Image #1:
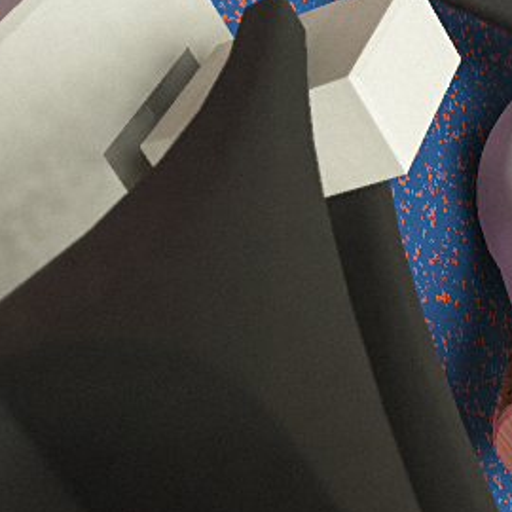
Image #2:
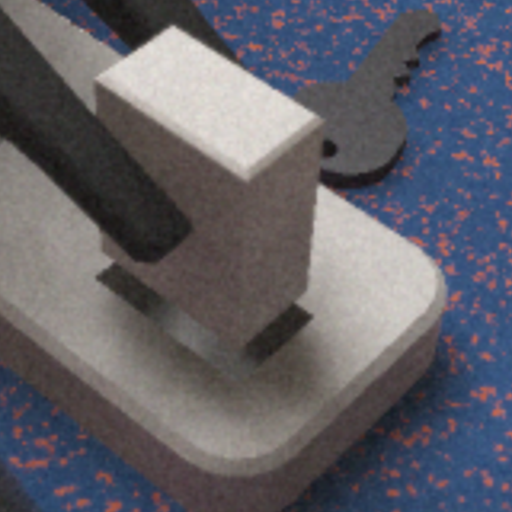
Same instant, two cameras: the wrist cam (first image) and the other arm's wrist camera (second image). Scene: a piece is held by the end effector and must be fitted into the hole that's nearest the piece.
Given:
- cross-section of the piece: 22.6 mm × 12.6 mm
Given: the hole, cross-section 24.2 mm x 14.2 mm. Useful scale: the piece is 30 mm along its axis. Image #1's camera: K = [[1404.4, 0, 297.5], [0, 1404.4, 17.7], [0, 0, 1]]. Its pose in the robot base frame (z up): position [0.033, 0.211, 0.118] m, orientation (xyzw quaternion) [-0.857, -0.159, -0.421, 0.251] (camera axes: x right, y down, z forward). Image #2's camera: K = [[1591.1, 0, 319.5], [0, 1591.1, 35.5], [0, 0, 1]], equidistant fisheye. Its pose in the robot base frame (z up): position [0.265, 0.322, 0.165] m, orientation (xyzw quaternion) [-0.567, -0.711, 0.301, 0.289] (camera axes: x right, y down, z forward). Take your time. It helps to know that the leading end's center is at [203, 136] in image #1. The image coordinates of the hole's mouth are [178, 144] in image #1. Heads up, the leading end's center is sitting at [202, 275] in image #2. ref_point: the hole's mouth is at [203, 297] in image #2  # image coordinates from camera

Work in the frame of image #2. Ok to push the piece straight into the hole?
Yes. It's lined up and straight, so push it straight in.
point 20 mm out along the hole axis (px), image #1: [309, 101]
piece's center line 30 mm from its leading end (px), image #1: [412, 67]
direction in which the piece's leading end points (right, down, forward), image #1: [-0.80, 0.30, 0.52]
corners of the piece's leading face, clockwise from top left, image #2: [109, 255], [171, 207], [298, 295], [237, 348]
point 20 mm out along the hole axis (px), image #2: [206, 186]
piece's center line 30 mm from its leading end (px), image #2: [208, 95]
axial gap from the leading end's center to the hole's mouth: 4.1 mm
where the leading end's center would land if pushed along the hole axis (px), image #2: [202, 296]
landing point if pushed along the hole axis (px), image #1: [177, 145]
